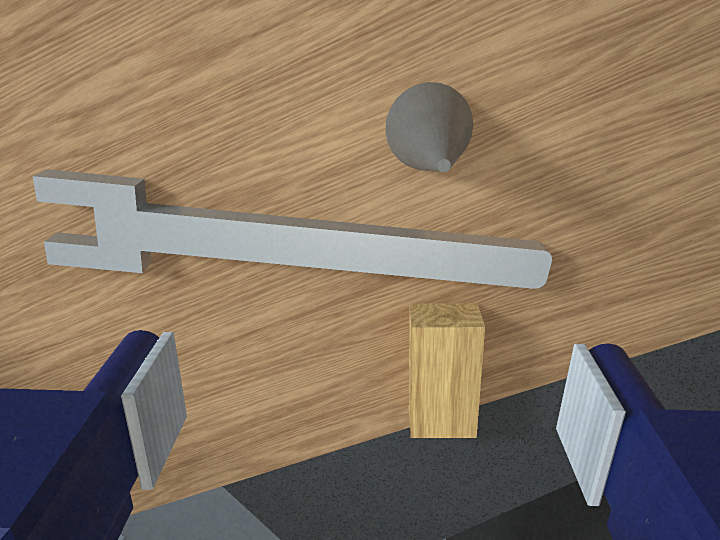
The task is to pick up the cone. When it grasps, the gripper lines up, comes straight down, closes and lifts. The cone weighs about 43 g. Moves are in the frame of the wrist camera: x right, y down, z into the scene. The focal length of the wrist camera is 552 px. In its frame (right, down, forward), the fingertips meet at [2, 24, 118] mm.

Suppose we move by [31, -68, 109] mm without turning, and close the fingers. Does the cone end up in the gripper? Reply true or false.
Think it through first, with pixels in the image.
Open fingertips: [340, 161] and [539, 165]
Their height above the table: 70 mm
Way in: clear.
The fingers overlap it by 5 mm from their tips.
Width at the pads: 7 mm
Once gripped, the pads press on it about 15° from head-on.
Weight: about 43 g
Center of mass: [432, 136], 0 mm horizontally from the middle of where it's gripped
The pads can hold that.
Answer: true
